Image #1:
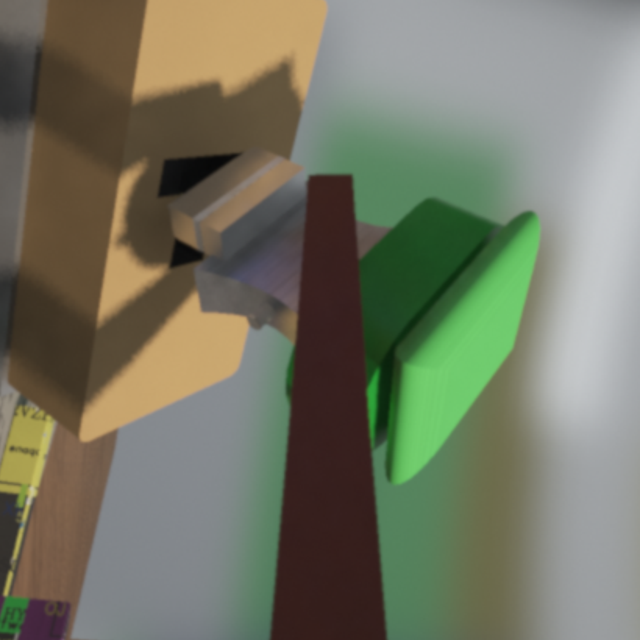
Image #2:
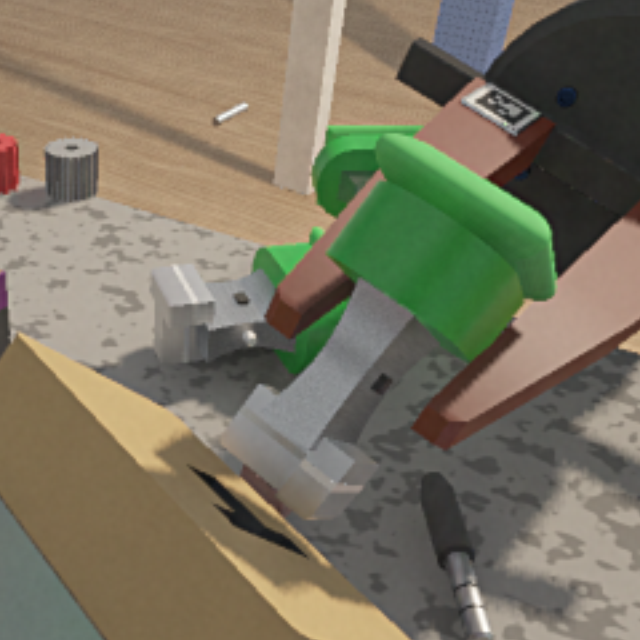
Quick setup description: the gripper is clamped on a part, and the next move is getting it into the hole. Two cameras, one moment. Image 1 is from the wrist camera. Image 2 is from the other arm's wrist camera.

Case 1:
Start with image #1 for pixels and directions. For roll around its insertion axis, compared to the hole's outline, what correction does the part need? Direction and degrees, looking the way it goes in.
Clockwise 25°
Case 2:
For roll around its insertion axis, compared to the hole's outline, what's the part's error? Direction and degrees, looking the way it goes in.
Counterclockwise 25°
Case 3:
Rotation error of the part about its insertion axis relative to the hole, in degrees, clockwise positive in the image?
-25
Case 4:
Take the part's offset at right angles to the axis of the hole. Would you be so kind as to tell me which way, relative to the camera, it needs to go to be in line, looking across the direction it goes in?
Away from the camera
